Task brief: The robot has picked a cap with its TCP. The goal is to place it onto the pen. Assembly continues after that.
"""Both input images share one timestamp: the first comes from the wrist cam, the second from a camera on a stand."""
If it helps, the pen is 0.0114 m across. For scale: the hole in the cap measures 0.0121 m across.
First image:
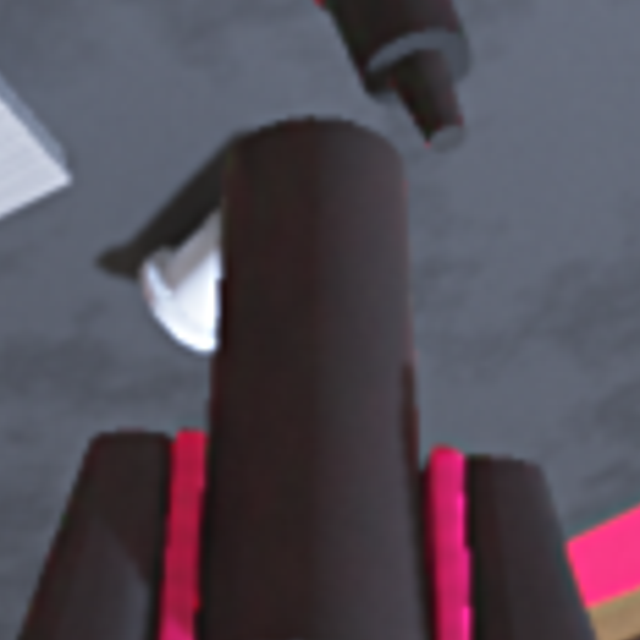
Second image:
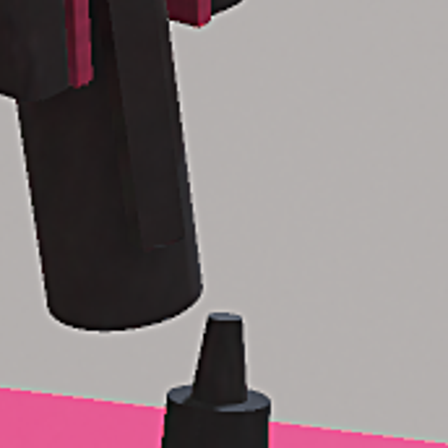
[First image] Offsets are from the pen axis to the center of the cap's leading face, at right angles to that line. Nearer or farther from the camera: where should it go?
farther
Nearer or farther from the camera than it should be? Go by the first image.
nearer
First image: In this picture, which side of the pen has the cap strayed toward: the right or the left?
It has strayed toward the left.
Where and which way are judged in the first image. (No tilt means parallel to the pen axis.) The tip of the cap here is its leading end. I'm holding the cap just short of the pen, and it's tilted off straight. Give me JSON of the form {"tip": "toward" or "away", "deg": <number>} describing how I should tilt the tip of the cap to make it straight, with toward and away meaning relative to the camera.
{"tip": "toward", "deg": 7}
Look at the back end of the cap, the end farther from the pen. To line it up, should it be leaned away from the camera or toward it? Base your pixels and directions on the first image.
Away
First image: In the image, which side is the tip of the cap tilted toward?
Right
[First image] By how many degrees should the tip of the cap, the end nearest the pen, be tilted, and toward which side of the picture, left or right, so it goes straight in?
14° to the left
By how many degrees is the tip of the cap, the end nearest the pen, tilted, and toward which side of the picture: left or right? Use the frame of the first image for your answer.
14° to the right
